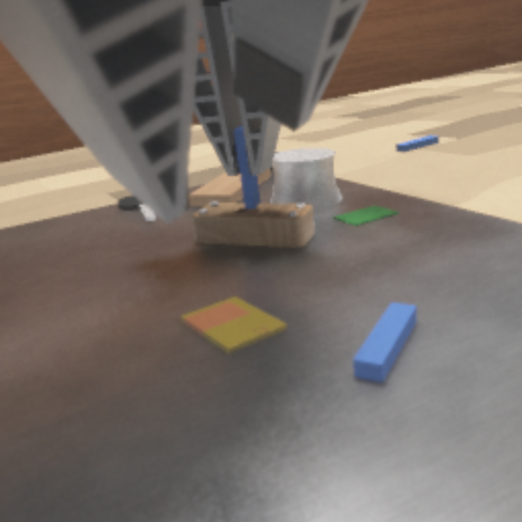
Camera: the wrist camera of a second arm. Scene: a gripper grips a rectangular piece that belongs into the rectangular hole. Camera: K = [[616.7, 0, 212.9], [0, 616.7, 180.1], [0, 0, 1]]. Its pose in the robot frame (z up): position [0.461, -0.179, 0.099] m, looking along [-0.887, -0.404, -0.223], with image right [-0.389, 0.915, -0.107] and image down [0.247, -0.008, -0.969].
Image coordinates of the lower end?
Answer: [252, 205]
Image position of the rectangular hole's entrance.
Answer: [242, 210]
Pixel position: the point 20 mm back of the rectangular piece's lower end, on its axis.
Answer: [247, 167]
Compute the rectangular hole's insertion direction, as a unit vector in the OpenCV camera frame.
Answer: [0.11, 0.97, 0.22]
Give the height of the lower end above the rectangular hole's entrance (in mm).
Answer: 2.4 mm
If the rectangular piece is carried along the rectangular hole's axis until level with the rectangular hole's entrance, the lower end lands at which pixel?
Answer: [253, 209]
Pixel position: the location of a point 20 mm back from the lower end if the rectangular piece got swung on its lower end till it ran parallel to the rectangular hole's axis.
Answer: [249, 166]
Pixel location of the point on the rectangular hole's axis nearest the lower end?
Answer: [241, 205]
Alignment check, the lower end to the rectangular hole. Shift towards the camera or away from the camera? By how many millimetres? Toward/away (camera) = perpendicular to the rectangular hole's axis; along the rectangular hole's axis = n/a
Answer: Unclear from this view: probably between 1.0 mm towards and 15.0 mm away. A closer look or another angle would help.
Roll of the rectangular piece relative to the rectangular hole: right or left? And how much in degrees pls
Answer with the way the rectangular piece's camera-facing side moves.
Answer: Hard to tell from this view: probably between 29.0 degrees left and 29.0 degrees right. I'd look again from closer, or from another side.
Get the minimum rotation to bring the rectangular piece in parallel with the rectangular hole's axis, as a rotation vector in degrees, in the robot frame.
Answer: [0, -6, 0]
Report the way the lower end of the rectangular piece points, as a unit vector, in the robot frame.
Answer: [-0.10, 0.00, -1.00]
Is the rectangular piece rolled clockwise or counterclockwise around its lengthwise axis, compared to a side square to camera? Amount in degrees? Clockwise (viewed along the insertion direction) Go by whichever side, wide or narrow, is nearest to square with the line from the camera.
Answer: Unclear from this view: probably between 36.0 degrees clockwise and 21.0 degrees counterclockwise. I'd look again from closer, or from another side.
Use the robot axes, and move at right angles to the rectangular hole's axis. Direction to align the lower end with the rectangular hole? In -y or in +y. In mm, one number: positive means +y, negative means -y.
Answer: -5.5
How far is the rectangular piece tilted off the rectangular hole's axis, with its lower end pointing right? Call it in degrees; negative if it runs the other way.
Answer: 2.0
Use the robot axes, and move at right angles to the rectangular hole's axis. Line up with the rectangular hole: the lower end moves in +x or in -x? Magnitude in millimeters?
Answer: Can't tell exactly from this view: somewhere between 4.0 mm -x and 6.0 mm +x. I'd look again from closer, or from another side.
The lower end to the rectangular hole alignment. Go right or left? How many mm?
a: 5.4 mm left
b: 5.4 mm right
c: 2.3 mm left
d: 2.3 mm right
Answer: a
